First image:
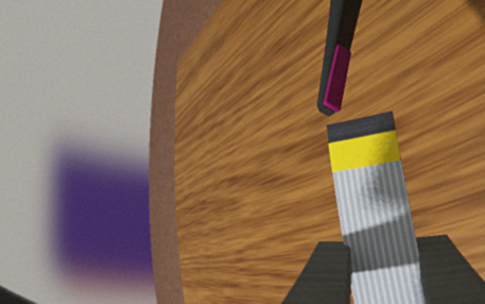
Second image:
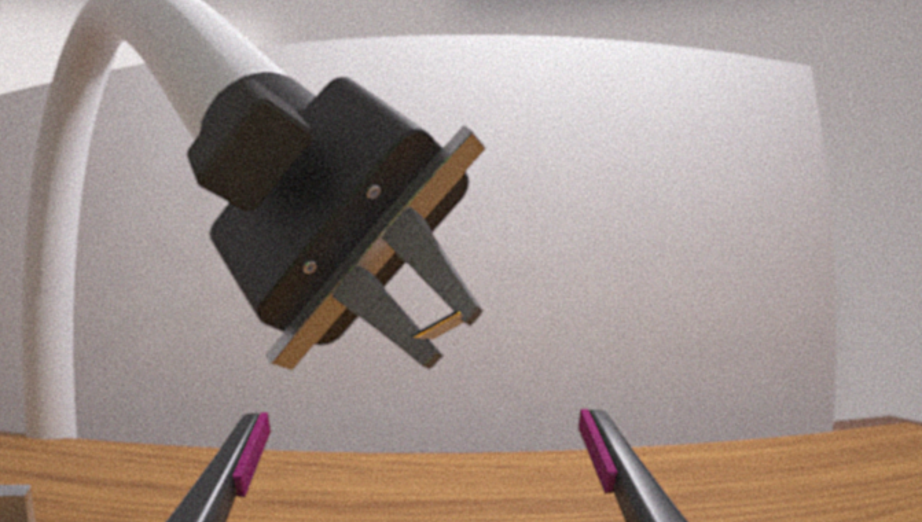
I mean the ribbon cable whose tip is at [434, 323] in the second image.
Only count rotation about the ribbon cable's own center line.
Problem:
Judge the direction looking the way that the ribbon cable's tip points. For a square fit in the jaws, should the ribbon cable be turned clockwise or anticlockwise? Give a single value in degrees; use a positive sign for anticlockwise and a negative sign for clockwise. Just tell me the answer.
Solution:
-18
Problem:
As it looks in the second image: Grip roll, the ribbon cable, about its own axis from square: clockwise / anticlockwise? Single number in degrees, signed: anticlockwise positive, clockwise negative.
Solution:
-18
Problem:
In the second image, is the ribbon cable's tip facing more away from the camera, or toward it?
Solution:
toward
